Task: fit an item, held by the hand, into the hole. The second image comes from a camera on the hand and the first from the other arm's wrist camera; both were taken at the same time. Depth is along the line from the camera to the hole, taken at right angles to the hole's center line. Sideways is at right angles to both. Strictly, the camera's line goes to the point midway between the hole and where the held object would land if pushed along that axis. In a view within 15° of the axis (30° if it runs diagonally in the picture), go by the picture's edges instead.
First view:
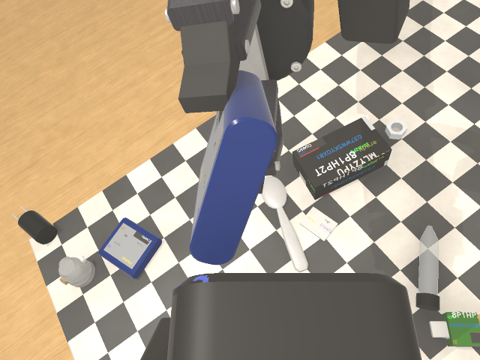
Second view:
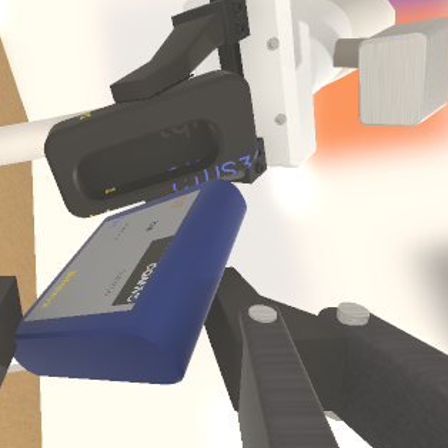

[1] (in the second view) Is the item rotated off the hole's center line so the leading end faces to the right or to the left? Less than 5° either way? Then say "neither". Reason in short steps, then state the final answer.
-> Leading end at (166, 217)
50 mm back along its center line: (83, 345)
If it were straight, that would be at (216, 336)
The difference has a component of 130.5 px to the left
At about 4.88 px/mm, that's 130.5 / 4.88 = 26.7 mm
Its rear end leans asin(26.7 / 50) = 32° that way, so its leading end points to the right
So: right

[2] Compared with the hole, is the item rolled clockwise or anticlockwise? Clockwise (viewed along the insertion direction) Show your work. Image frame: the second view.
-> Across its leading end, its midline runs from (155, 200) to (176, 233)
Matched to the hole, that would run from (161, 200) to (170, 234)
So it's rolled about 18° anticlockwise
So: anticlockwise

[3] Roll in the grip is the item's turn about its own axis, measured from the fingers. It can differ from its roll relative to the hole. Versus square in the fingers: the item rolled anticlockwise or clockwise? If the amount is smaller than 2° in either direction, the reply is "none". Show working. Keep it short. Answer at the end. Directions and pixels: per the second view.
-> Across its leading end, its midline runs from (155, 200) to (176, 233)
Square in the fingers, that would run from (166, 200) to (165, 233)
So it's rolled about 33° anticlockwise
So: anticlockwise

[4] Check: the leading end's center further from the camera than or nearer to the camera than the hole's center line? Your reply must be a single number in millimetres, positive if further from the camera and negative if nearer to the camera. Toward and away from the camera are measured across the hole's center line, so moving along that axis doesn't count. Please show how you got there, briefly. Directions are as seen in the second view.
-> The second view: leading end at (166, 217), hole at (147, 163)
The first view: leading end at (230, 200), hole at (258, 316)
Let g be the gap along the axis, d the offset away from the second view's camera, and s the offset to the right in the second view
s ≈ -1.6 mm
In the second view it looks 17.4 mm out along the axis: 0.35 g + 0.94 d + 0.02 s = 17.4
In the first view it looks 31.0 mm out along the axis: 0.99 g + 0.03 d + 0.15 s = 31.0
Solving: g = 31.3 mm, d = 6.9 mm
So: 6.9
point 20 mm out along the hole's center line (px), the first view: (256, 237)
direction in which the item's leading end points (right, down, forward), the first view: [0.03, 0.48, -0.88]
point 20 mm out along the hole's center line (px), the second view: (156, 182)
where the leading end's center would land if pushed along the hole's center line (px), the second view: (150, 181)
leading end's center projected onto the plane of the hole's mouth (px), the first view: (228, 316)
